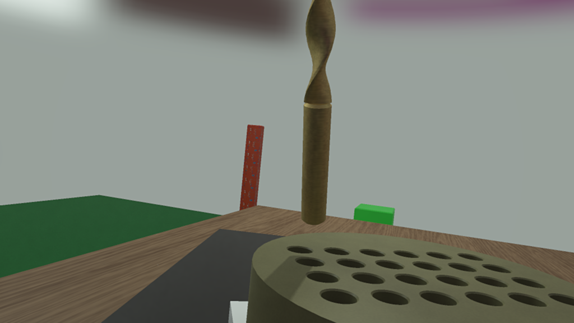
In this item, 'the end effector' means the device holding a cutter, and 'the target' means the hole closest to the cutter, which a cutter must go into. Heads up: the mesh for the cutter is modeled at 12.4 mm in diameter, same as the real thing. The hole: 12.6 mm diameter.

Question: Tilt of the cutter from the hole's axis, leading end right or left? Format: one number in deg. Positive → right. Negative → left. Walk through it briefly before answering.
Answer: Leading end at (313, 219)
50 mm back along its center line: (317, 123)
If it were straight, that would be at (323, 119)
The difference has a component of 6.2 px left
At about 2.13 px/mm, that's 6.2 / 2.13 = 2.9 mm
Its tail end leans asin(2.9 / 50) = 3° that way, so its leading end points right
Answer: 3

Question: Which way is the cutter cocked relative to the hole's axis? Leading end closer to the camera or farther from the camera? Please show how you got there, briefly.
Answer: If it were straight, the cutter would be seen about 80° from end-on
It's seen about 58° from end-on
Its tail end leans 80 - 58 = 22° closer to the camera, so its leading end points farther from the camera
Answer: Farther
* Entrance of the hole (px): (300, 249)
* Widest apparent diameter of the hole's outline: 25 px
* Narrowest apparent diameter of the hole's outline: 6 px
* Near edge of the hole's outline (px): (299, 252)
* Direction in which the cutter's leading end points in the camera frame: [-0.01, 0.92, 0.39]
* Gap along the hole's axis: 15.4 mm
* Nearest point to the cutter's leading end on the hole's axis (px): (303, 219)
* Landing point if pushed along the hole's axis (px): (310, 250)
